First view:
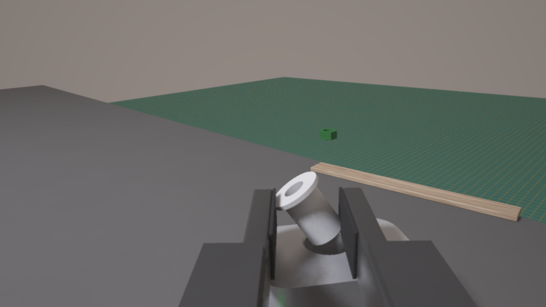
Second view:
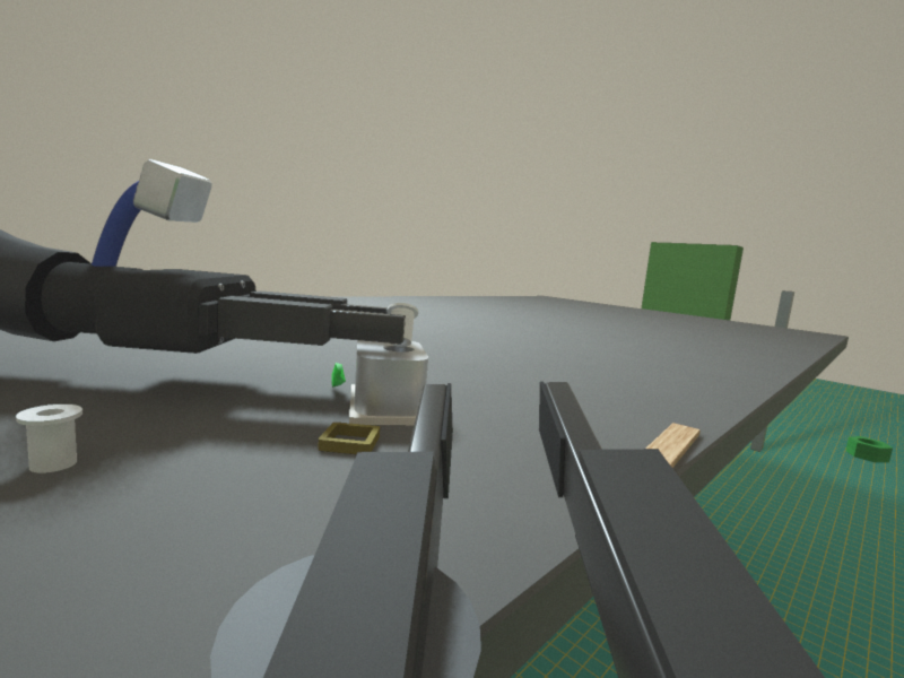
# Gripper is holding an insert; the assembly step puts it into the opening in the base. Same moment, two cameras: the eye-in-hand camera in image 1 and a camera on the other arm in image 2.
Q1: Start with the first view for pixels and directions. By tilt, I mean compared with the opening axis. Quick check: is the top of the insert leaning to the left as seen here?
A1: Yes.

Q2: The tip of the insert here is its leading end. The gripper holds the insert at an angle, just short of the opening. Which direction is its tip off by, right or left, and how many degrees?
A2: Right, 34 degrees

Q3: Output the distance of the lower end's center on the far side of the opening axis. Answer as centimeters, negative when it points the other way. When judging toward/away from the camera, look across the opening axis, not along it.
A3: 0.02
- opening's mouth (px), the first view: (327, 241)
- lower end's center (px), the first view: (326, 231)
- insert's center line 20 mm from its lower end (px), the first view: (300, 197)
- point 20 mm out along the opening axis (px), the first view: (327, 199)
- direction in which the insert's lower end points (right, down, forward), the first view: [0.59, 0.77, 0.24]
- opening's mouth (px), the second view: (398, 348)
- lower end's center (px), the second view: (399, 341)
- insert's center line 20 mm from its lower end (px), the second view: (402, 316)
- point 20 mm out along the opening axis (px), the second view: (400, 320)
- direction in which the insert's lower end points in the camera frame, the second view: [-0.05, 0.91, -0.42]
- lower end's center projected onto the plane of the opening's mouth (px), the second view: (399, 348)
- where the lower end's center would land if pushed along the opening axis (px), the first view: (326, 240)
